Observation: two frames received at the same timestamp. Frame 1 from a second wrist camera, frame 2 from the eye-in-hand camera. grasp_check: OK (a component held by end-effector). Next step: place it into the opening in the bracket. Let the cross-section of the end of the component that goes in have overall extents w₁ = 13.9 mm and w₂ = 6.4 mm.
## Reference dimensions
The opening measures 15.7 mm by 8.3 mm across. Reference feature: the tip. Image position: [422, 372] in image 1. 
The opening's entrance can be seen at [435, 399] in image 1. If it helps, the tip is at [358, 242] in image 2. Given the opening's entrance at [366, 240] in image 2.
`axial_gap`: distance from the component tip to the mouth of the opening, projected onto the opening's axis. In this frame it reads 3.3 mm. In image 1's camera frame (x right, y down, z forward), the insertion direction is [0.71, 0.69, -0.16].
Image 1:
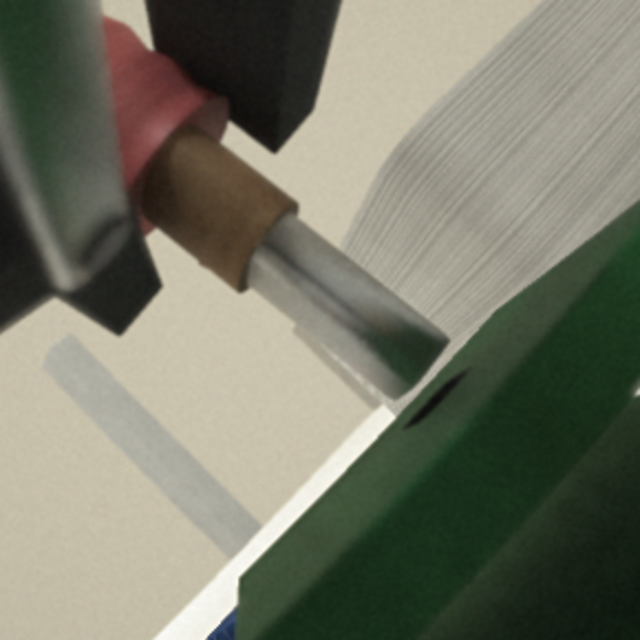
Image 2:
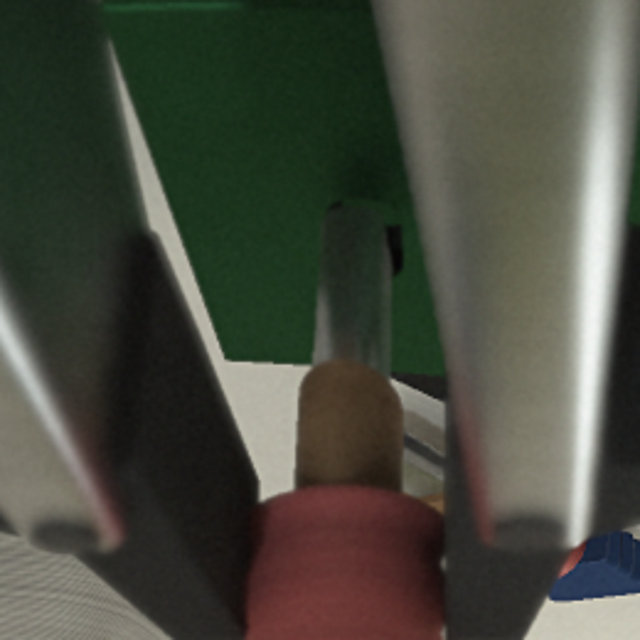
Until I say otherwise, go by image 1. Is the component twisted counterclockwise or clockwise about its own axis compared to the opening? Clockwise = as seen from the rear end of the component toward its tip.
Counterclockwise

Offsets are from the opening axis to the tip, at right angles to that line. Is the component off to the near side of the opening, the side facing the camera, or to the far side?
near

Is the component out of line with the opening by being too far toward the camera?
Yes

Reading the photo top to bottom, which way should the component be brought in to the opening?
Toward the bottom

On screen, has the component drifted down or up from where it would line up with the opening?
Up

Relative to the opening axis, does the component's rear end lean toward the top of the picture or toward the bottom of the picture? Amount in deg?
Down, 6°

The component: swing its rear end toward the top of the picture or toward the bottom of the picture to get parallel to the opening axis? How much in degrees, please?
Up, 6°

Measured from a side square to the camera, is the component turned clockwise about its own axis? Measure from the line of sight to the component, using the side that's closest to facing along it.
No
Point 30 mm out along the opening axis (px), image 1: [236, 207]
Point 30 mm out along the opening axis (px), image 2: [329, 482]
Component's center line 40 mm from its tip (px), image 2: [346, 596]
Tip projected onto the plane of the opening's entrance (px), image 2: [362, 218]
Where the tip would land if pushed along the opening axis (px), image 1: [445, 394]

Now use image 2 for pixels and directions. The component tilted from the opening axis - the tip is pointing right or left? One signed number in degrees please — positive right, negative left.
-6

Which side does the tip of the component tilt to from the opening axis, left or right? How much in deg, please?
Left, 6°
